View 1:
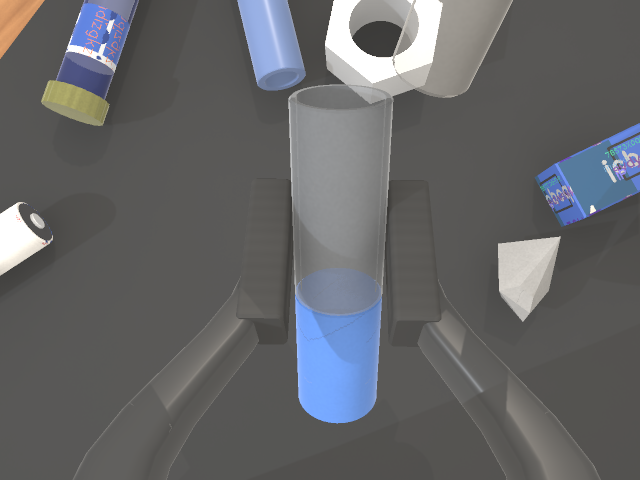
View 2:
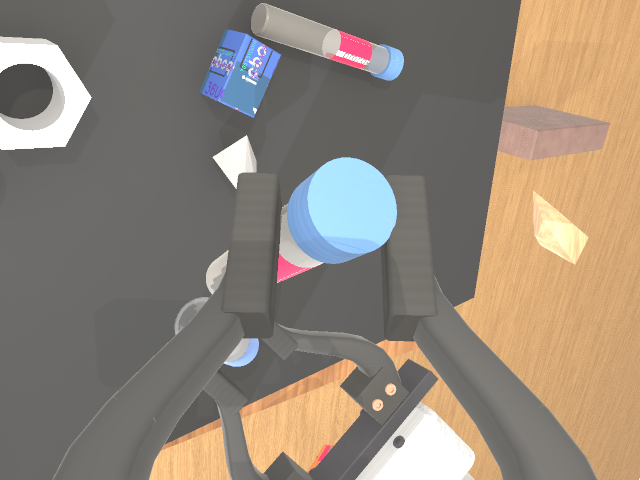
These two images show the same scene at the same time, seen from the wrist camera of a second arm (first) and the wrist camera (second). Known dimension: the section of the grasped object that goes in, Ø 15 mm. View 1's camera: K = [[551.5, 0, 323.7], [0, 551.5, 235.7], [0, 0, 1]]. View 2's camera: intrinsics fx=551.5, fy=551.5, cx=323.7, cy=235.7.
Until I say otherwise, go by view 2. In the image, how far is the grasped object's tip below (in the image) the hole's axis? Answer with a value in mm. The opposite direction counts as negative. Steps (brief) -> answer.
Leading end at (227, 279), hole at (203, 325)
Gap along the axis ≈ 2.9 mm
Pushed straight in, it lands at (229, 280)
Its miss has a component of 44.7 px toward the top of the picture
Scale that way ≈ 3.03 px/mm
Offset = 44.7 / 3.03 = 14.8 mm
Final answer: -14.8
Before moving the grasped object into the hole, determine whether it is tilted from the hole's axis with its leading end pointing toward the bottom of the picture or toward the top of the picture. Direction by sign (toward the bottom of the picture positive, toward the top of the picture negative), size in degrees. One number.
-2
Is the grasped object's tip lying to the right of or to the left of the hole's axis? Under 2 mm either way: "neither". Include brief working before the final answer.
Leading end at (227, 279), hole at (203, 325)
Gap along the axis ≈ 2.9 mm
Pushed straight in, it lands at (229, 280)
Its miss has a component of 23.7 px to the right
Scale that way ≈ 3.04 px/mm
Offset = 23.7 / 3.04 = 7.8 mm
Final answer: Right
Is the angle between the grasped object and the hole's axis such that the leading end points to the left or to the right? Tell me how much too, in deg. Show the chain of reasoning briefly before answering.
Leading end at (227, 279)
50 mm back along its center line: (278, 249)
If it were straight, that would be at (191, 236)
The difference has a component of 83.6 px to the right
At about 4.1 px/mm, that's 83.6 / 4.1 = 20.4 mm
Its rear end leans asin(20.4 / 50) = 24° that way, so its leading end points to the left
Final answer: Left, 24°
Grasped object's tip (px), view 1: (429, 75)
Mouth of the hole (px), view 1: (340, 96)
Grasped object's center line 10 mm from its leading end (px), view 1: (451, 24)
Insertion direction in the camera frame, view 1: [0.00, 0.88, 0.48]
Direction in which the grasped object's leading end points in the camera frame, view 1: [-0.23, 0.64, 0.73]
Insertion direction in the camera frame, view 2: [0.01, 0.28, 0.96]
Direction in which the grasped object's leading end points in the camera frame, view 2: [-0.40, 0.22, 0.89]
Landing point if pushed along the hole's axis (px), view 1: (427, 91)
